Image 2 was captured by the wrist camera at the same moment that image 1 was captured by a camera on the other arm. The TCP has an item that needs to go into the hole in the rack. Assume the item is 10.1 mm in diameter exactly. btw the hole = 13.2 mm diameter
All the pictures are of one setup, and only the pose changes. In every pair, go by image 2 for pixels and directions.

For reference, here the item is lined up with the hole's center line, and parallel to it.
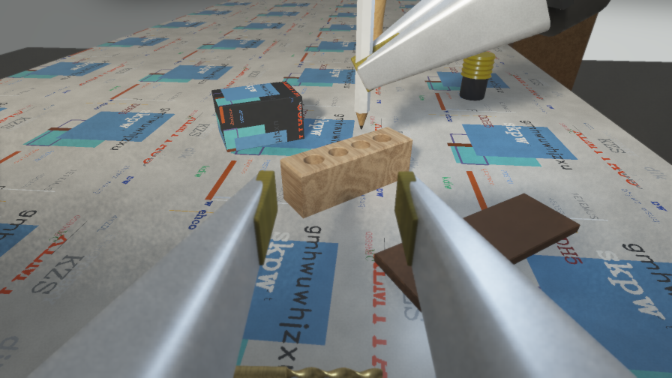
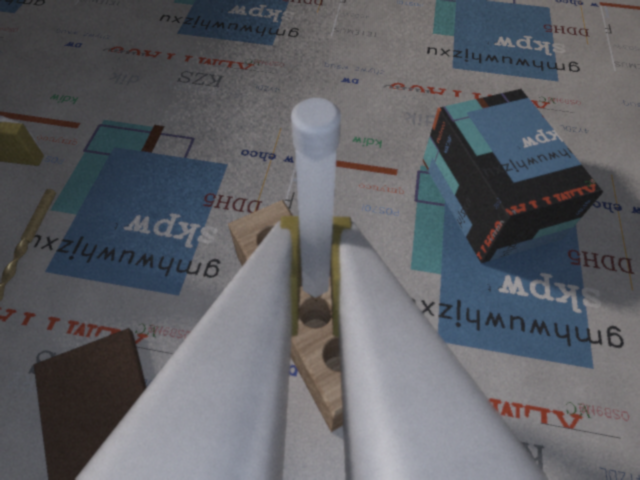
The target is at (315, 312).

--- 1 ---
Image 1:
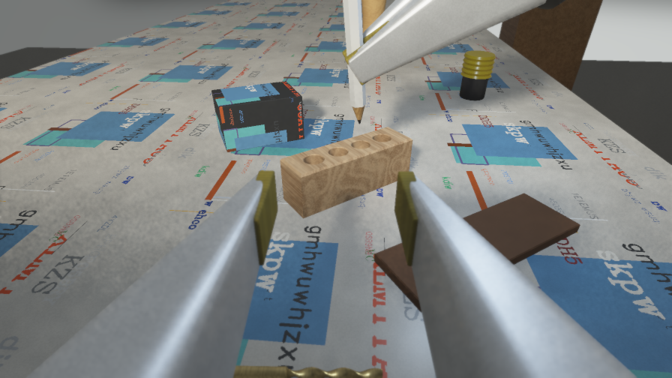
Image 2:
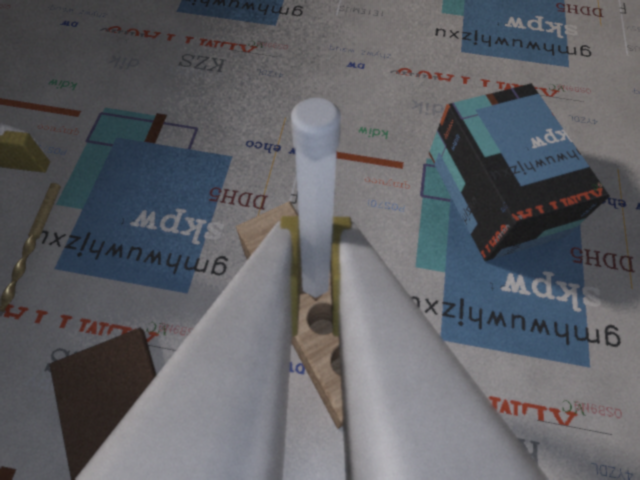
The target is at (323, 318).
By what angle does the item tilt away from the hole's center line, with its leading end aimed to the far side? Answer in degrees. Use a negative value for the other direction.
-5
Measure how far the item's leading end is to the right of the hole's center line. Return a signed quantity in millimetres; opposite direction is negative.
-3.4

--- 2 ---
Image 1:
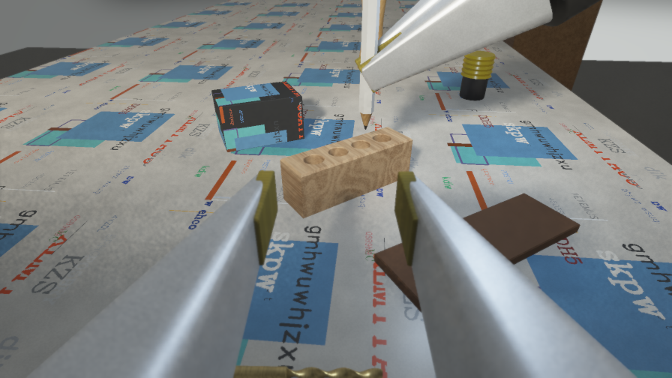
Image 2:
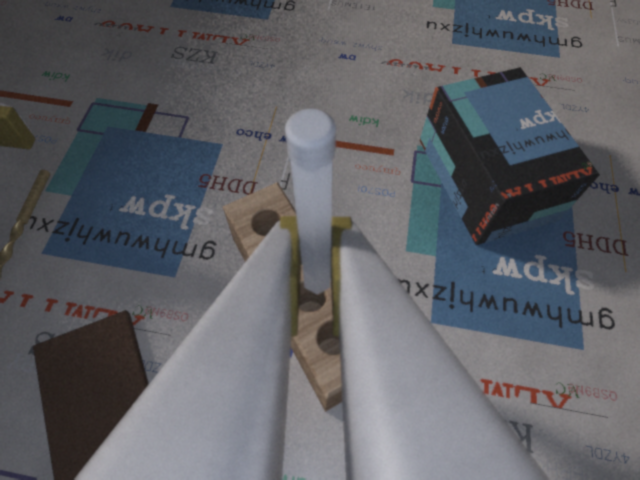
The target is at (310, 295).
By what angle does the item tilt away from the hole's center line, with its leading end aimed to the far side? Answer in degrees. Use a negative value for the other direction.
0
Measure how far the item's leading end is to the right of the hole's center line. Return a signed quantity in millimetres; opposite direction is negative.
3.1

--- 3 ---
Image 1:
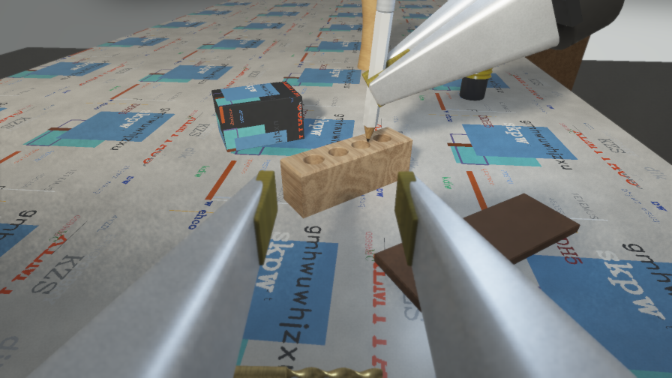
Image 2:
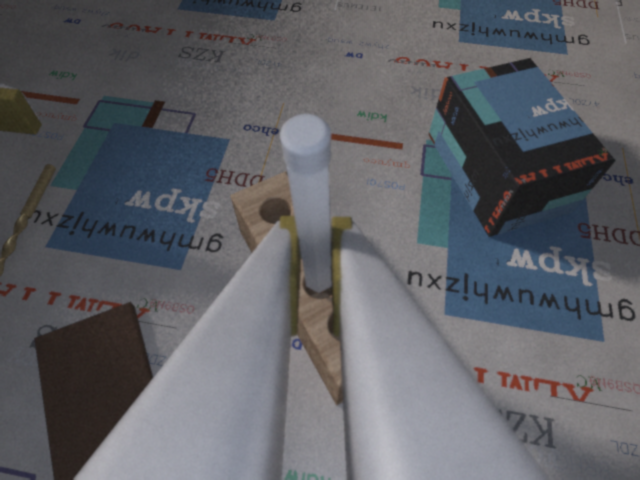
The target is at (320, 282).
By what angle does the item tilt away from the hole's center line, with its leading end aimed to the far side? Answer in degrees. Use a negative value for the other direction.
4
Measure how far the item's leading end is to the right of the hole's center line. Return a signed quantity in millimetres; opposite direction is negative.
-0.1

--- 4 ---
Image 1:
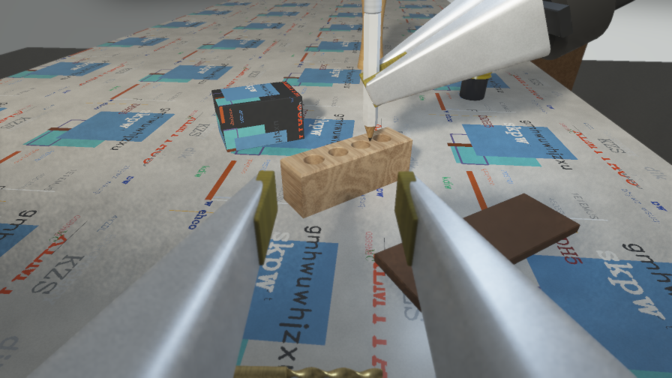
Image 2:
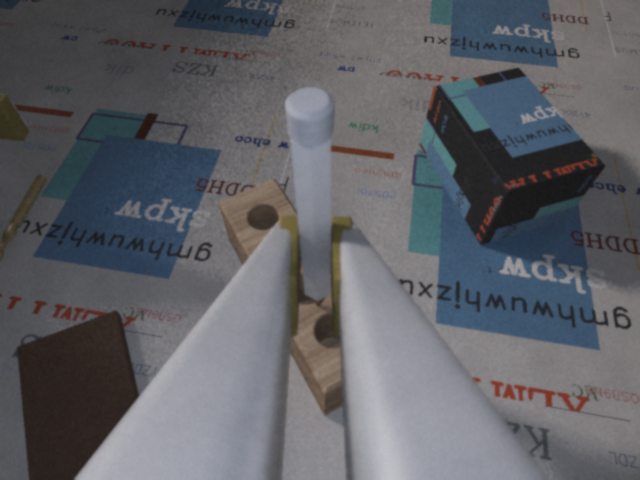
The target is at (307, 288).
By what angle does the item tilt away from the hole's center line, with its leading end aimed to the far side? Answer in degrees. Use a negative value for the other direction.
-2
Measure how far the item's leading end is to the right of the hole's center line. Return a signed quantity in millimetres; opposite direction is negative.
4.0

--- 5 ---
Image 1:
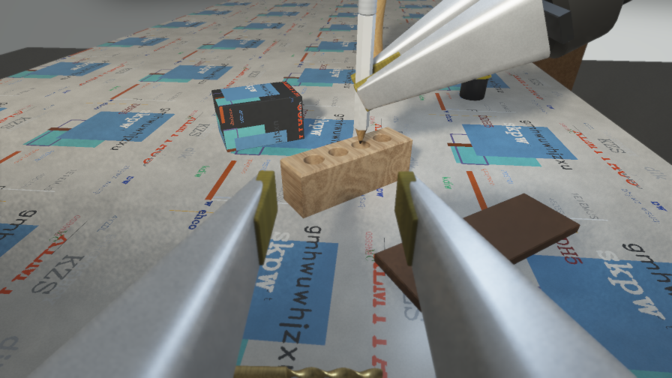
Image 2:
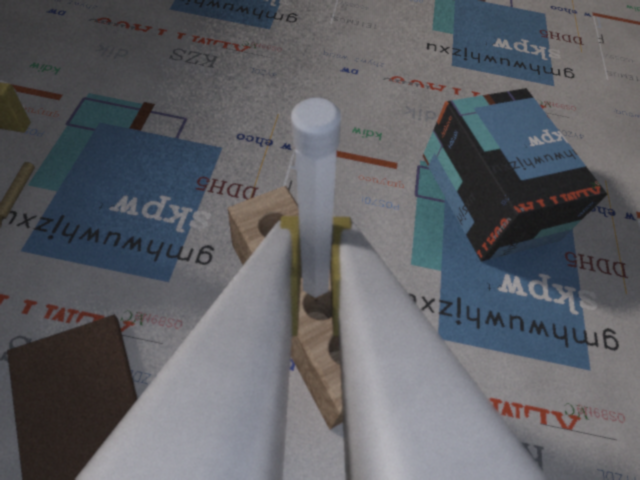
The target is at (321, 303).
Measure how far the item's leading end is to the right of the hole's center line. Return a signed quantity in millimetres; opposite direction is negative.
-2.2
